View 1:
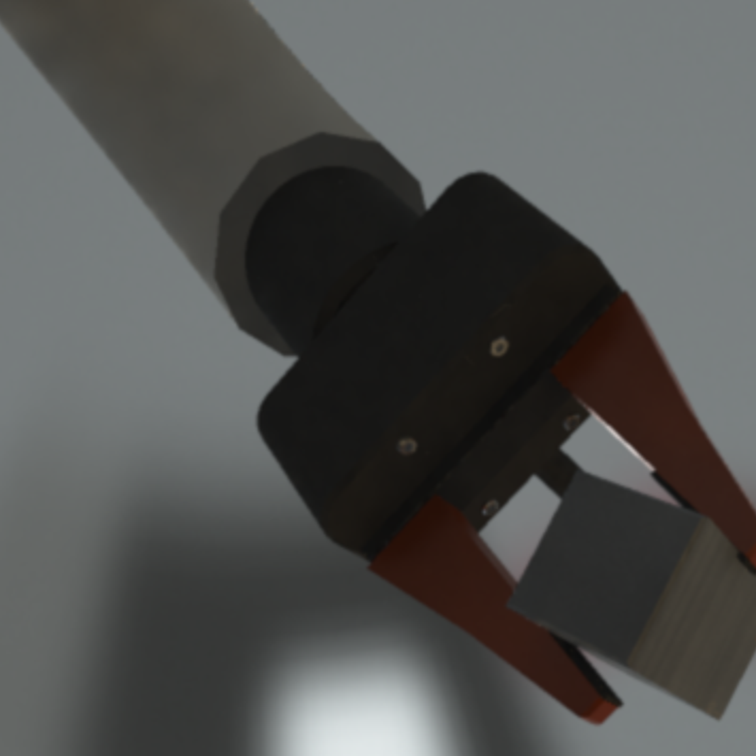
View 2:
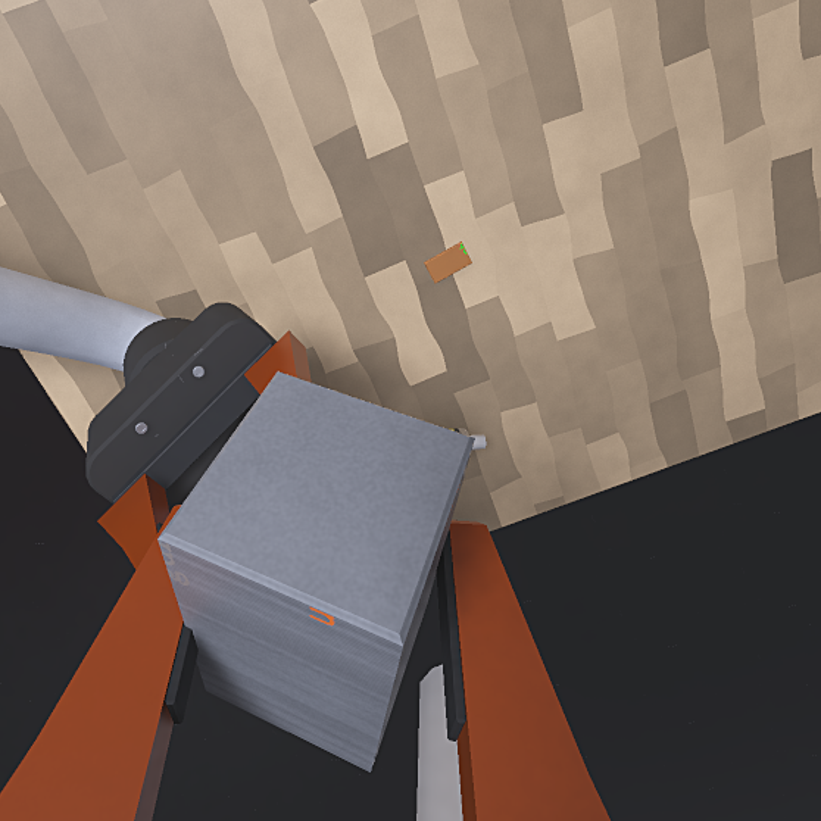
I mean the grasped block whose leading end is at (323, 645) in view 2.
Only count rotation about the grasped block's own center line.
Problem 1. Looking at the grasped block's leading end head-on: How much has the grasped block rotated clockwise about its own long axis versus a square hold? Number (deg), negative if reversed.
-20
